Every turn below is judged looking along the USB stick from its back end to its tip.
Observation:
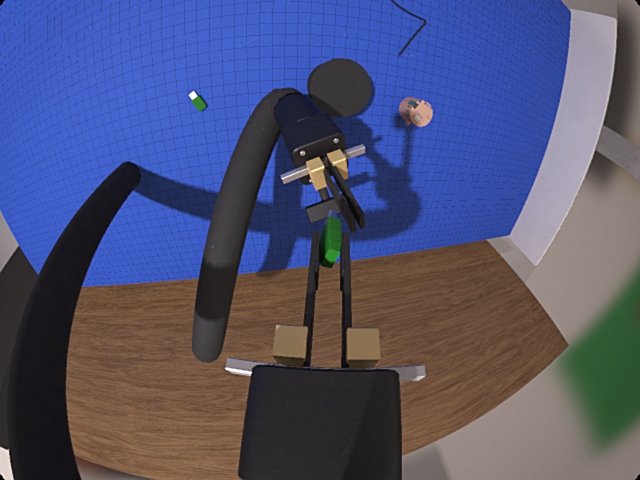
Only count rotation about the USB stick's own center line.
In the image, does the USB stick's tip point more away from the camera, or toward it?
Away
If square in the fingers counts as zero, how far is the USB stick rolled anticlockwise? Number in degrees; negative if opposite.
-19
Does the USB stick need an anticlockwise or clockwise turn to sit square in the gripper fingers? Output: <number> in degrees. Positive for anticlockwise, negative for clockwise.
+19
